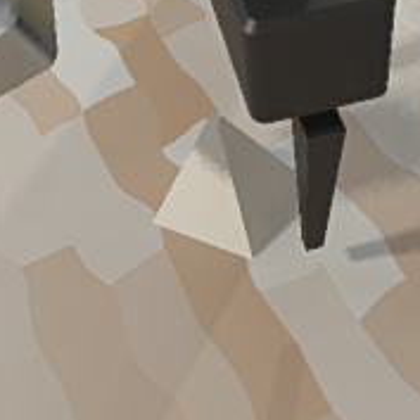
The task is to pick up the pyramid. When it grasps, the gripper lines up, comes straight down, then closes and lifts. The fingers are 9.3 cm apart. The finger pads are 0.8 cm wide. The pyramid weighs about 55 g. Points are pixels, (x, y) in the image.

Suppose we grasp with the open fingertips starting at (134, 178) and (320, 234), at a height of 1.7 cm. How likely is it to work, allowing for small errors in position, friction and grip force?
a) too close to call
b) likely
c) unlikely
b
